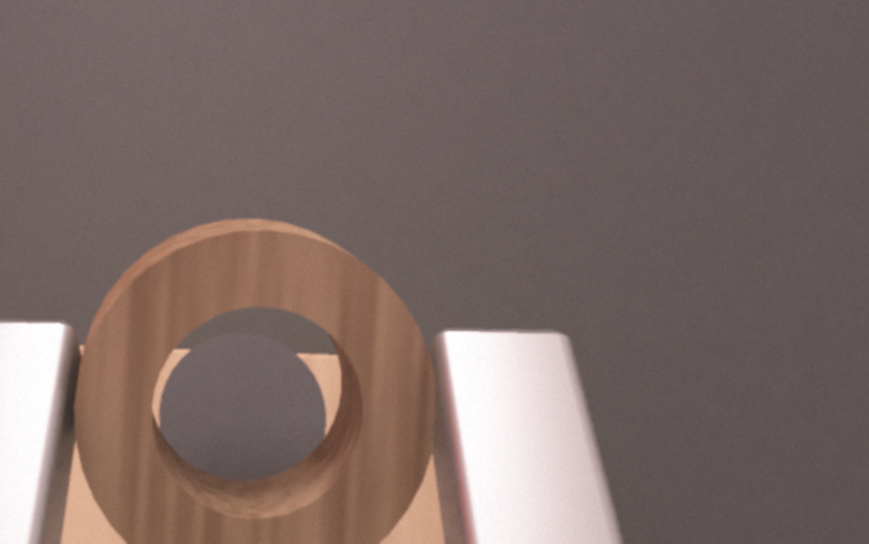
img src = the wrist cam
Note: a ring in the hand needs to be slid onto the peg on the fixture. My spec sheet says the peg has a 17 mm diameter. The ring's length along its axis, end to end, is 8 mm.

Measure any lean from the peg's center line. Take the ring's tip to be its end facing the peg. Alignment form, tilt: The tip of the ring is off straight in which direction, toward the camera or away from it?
The tip is off straight by 33° away from the camera.

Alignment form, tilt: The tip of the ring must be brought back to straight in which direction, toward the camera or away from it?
The tip must be brought back 33° toward the camera.

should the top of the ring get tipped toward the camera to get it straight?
no

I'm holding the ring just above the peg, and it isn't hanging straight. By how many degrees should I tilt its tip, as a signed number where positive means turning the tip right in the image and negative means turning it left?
9°

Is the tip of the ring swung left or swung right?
It's swung left.
